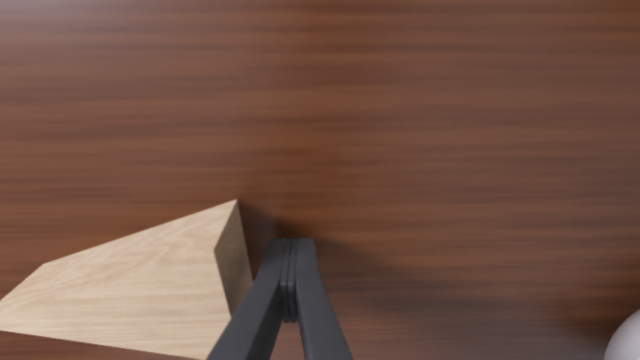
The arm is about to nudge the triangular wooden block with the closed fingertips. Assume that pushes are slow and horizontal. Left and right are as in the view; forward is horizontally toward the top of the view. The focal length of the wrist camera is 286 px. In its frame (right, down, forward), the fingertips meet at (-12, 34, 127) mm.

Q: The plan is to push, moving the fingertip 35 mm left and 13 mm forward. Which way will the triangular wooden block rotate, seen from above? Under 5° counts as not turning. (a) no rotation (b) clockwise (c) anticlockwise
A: c

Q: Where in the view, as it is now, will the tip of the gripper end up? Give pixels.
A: (208, 234)

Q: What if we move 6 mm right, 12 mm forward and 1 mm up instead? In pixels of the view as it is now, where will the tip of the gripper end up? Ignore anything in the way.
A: (305, 236)

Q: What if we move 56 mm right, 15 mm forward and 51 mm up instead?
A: (487, 345)
